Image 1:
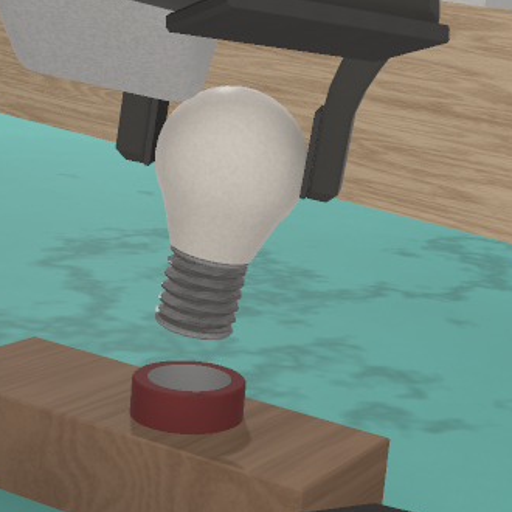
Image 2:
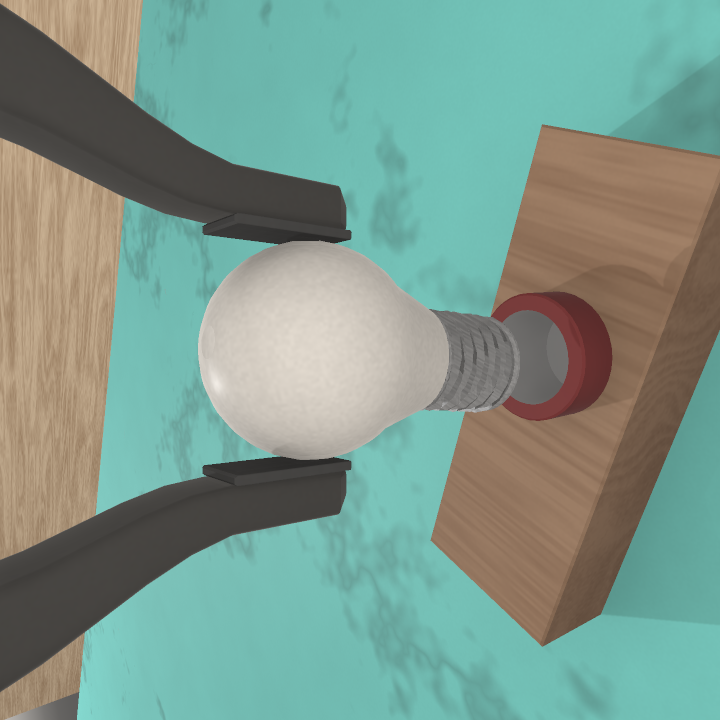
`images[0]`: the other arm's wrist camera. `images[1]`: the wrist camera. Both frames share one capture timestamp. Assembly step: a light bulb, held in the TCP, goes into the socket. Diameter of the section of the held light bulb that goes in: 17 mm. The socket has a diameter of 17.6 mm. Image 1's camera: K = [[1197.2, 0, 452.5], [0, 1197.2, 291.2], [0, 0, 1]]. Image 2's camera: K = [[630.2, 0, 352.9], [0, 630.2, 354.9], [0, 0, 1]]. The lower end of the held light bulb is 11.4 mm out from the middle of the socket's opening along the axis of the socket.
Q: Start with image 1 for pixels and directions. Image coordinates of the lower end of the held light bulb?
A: [193, 326]
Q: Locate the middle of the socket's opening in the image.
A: [189, 377]
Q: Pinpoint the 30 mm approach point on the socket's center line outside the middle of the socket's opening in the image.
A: [200, 240]
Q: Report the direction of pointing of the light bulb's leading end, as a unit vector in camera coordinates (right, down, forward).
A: [-0.27, 0.93, 0.23]
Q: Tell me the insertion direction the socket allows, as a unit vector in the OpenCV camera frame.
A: [-0.12, 0.96, 0.23]
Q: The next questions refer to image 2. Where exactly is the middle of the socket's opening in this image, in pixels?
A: [527, 357]
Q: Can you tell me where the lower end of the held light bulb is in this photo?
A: [485, 364]
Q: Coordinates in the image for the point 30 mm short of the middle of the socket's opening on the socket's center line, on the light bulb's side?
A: [404, 374]
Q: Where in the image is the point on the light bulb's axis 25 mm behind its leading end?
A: [372, 355]
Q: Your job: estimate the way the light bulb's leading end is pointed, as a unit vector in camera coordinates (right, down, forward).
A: [0.81, 0.06, 0.58]
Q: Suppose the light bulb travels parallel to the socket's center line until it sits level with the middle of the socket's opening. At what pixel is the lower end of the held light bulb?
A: [527, 358]
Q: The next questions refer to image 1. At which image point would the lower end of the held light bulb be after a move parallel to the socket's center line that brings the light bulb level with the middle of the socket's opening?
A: [189, 377]
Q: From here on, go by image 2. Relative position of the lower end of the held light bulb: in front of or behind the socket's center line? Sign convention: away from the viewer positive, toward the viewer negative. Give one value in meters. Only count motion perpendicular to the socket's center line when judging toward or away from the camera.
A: 0.000
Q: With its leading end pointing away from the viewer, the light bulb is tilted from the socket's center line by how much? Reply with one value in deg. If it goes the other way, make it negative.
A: +1
